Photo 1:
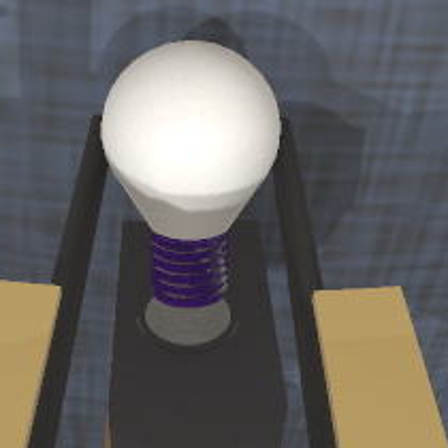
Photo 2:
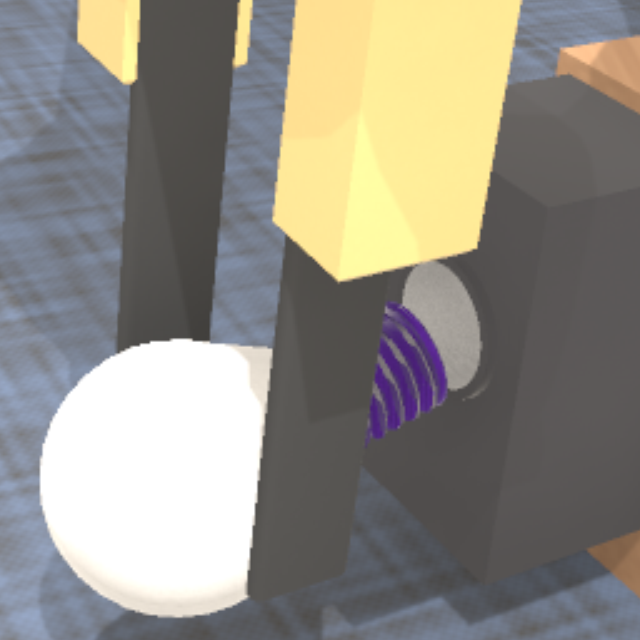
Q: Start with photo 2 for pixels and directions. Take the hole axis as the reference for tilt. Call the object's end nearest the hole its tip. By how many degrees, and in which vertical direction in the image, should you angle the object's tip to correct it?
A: 12° down
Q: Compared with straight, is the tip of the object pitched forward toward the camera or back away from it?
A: The tip is pitched forward toward the camera.
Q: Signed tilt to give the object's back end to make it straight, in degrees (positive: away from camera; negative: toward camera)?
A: -10°
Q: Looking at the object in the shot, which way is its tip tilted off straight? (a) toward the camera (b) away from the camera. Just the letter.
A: a
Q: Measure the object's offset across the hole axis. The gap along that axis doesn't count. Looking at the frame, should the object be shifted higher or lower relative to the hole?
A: Higher
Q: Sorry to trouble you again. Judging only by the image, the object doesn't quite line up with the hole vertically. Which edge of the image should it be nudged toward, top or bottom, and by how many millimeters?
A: Top, 2.8 mm
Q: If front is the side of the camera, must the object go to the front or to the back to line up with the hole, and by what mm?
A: To the front, 2.3 mm.
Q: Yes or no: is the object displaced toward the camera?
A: No
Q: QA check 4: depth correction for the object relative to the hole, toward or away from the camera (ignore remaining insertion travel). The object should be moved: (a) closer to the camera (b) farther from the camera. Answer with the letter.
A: a
